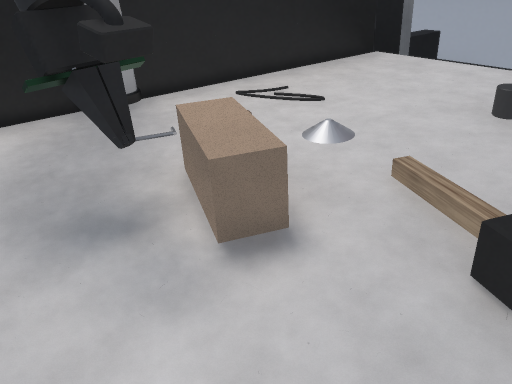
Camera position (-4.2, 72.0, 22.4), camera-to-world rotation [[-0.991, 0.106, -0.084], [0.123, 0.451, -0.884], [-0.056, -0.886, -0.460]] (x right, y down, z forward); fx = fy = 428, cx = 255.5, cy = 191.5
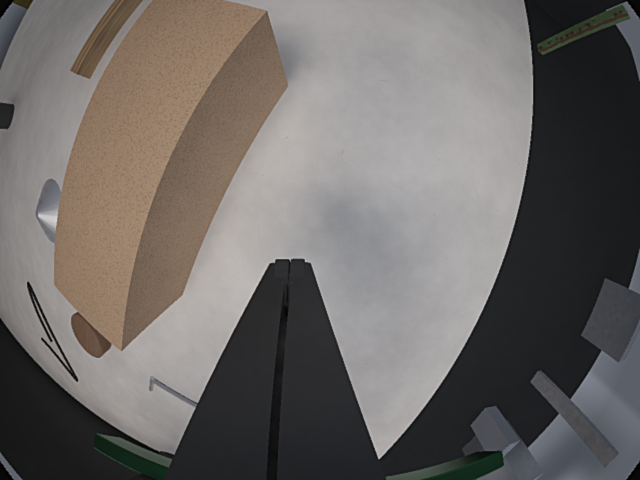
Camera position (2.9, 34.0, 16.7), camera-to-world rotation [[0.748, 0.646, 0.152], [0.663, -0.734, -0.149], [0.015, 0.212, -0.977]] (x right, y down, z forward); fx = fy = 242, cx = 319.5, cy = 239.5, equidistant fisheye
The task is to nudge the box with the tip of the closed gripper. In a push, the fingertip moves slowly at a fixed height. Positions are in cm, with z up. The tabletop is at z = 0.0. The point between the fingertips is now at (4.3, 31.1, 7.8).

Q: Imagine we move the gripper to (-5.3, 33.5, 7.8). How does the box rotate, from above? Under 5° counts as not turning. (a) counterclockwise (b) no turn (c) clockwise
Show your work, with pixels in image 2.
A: The push goes from (291, 268) to (167, 83).
In image 2, it goes mostly up.
The center of mass is at (153, 173). Projected to the push's height, it's at (112, 172).
The push's line passes right of the center of mass.
Pushing up, right of the center of mass, turns it counterclockwise.
Answer: a
